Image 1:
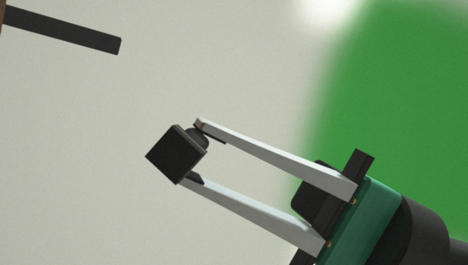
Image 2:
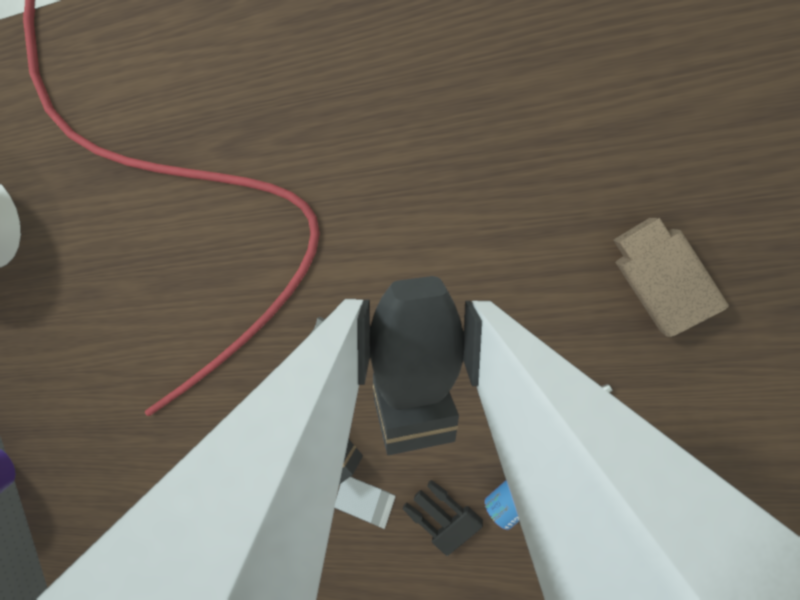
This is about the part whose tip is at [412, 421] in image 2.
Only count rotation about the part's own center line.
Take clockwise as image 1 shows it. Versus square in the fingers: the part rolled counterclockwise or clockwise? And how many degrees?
14 deg clockwise

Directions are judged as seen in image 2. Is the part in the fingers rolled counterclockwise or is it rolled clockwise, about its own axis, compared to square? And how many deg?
14 deg counterclockwise
